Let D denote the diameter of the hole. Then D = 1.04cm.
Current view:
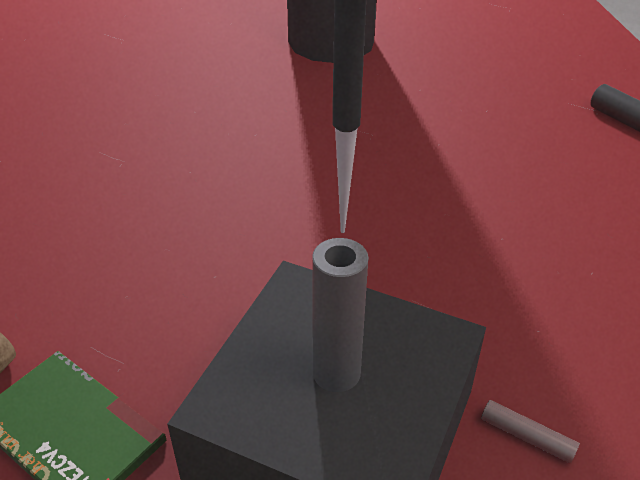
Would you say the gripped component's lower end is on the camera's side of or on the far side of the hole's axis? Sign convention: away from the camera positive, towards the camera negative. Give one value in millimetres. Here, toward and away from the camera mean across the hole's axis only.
1.6
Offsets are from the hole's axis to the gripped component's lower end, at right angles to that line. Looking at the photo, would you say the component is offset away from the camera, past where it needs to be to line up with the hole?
Yes
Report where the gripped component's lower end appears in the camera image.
[342, 231]
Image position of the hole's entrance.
[340, 256]
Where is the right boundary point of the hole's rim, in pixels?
[356, 256]
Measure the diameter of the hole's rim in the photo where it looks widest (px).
32
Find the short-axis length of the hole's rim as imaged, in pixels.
22
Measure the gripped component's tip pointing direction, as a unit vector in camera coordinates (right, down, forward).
[-0.01, 0.74, 0.67]
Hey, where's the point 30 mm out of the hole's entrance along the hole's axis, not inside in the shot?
[342, 184]
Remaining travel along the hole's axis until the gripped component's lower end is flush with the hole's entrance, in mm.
9.3 mm
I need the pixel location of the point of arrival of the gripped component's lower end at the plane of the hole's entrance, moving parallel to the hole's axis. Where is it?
[342, 252]
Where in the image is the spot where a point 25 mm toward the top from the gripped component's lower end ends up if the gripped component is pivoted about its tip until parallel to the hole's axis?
[344, 169]
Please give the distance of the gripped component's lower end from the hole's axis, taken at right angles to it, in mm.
1.7
